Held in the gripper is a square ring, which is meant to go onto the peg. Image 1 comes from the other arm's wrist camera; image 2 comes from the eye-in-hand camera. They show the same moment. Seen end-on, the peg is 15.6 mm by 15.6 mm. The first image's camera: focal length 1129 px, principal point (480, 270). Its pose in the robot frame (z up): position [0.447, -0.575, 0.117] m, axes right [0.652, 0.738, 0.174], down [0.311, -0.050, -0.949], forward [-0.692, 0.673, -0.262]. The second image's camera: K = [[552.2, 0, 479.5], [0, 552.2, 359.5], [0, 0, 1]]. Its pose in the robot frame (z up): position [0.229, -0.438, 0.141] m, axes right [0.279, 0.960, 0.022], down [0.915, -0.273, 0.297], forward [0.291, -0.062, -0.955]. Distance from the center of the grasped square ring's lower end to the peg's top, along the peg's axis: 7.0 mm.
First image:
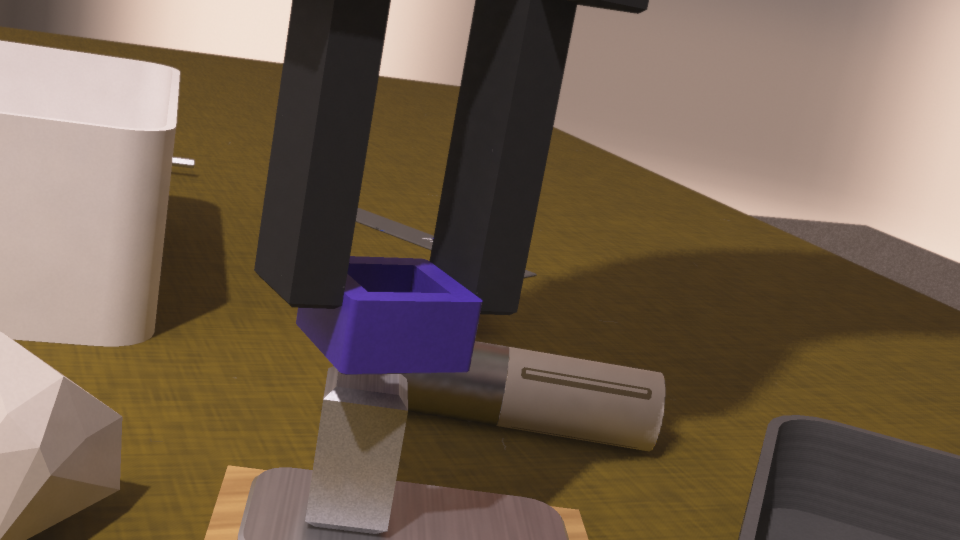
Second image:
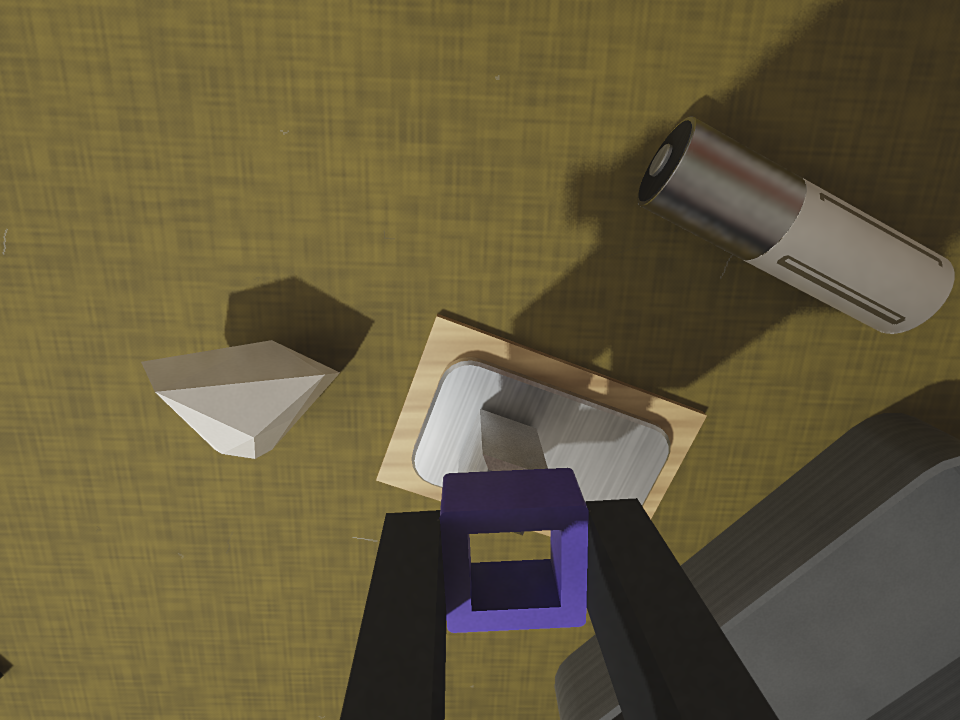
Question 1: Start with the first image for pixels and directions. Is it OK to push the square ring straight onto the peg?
Not yet. Twist the square ring 23 degrees clockwise, as seen from its rear end. Shift the square ring 1 mm left and 1 mm farther from the camera. Then slide it straight on.
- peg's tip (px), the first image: (368, 379)
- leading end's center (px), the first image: (380, 347)
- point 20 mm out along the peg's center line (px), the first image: (384, 279)
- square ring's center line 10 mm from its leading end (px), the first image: (389, 297)
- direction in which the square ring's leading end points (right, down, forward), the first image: [-0.17, 0.95, 0.26]
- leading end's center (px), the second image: (509, 526)
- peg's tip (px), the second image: (503, 500)
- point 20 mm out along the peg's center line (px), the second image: (510, 561)
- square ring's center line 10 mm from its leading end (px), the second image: (513, 558)
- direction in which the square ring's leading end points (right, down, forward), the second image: [-0.02, -0.30, 0.95]
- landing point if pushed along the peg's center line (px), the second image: (507, 507)
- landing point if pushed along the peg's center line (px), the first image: (375, 382)
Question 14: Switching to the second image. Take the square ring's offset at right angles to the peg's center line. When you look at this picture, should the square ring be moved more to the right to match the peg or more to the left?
left
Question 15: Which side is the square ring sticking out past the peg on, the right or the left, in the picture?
right
